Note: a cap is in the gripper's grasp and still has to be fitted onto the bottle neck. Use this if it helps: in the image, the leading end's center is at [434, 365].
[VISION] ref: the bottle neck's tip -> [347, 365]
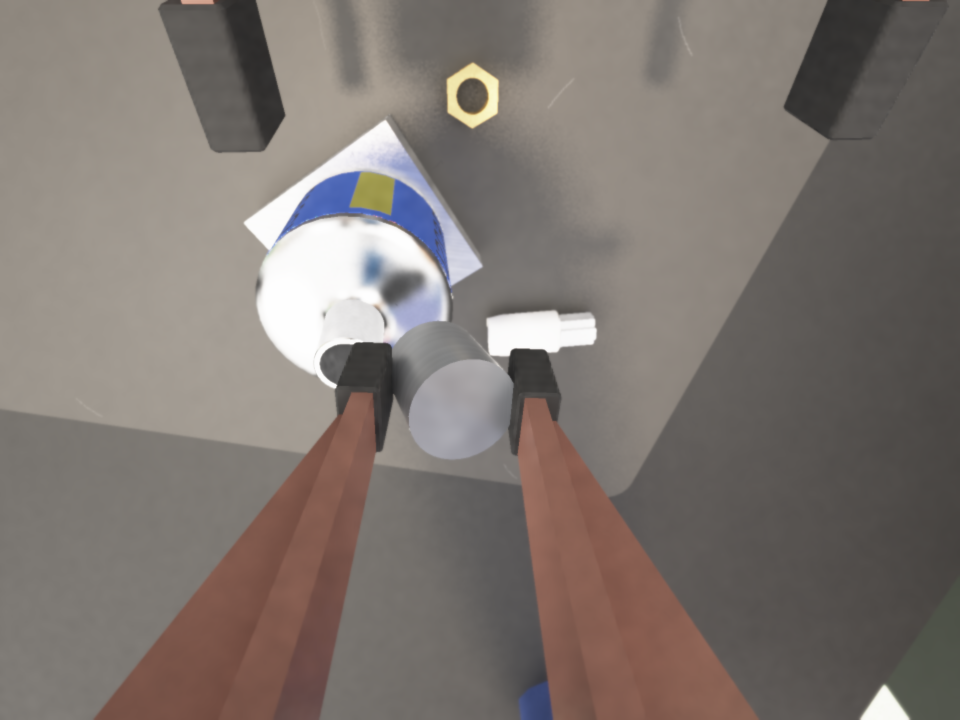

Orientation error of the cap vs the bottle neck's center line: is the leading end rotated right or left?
Left
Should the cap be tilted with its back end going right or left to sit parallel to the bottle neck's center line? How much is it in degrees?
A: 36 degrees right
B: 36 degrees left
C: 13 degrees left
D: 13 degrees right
C
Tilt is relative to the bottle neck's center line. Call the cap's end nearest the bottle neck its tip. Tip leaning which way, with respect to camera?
Away from the camera.
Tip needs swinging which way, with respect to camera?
Toward the camera.
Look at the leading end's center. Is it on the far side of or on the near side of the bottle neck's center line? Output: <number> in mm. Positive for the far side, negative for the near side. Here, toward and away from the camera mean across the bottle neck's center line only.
-5.0
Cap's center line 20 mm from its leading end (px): [462, 407]
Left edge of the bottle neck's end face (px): [312, 363]
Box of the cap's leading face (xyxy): [386, 320, 478, 406]
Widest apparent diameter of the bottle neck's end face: 68 px
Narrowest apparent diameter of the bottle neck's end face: 53 px
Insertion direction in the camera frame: [-0.11, -0.57, 0.81]
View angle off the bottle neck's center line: 36 degrees
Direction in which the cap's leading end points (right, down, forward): [-0.35, -0.40, 0.85]
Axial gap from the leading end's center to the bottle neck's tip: 4.6 mm
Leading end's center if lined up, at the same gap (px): [344, 377]
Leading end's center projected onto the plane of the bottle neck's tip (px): [433, 354]
